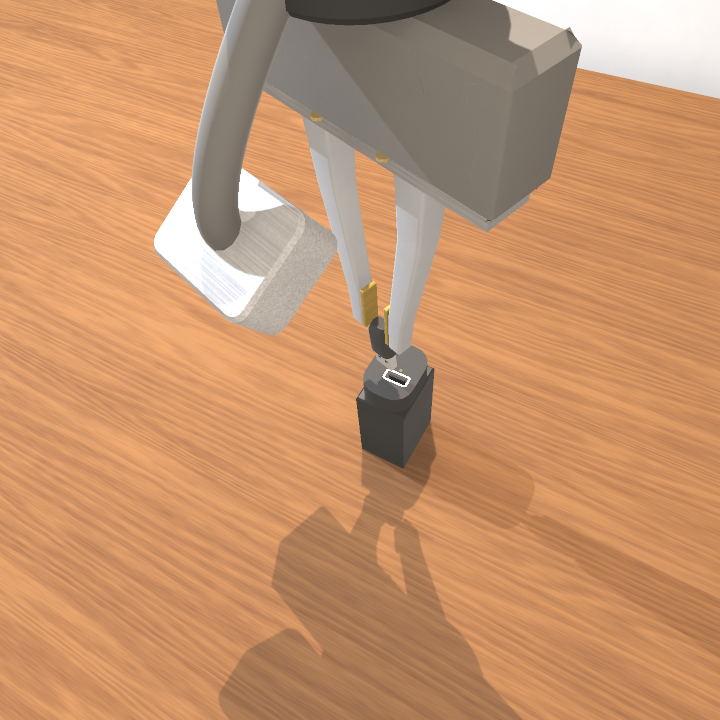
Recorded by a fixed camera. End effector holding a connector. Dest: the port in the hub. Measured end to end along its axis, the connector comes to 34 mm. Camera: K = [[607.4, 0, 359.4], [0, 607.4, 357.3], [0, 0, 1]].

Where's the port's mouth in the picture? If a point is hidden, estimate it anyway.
[396, 377]

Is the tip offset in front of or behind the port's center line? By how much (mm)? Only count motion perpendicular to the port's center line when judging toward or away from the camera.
0.5 mm behind

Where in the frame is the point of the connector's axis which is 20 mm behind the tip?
[383, 340]

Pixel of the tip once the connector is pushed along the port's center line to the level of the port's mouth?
[387, 377]

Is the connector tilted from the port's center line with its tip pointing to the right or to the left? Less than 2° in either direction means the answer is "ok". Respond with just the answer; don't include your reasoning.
right

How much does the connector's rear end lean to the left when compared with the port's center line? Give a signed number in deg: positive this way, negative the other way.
4

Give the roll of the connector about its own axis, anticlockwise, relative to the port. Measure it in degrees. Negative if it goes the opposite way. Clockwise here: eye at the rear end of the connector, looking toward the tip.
-18

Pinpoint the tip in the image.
[386, 362]

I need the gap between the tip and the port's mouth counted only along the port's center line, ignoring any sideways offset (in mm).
14.3

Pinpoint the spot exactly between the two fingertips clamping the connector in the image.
[381, 330]

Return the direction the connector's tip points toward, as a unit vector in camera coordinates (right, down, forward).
[0.13, 0.60, 0.79]

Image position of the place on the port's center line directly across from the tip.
[396, 363]
